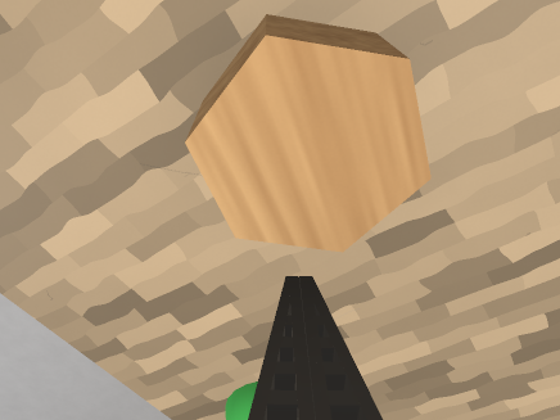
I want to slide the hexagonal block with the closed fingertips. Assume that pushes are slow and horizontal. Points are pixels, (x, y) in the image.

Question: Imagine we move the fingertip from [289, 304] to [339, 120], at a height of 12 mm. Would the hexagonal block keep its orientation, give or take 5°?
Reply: No
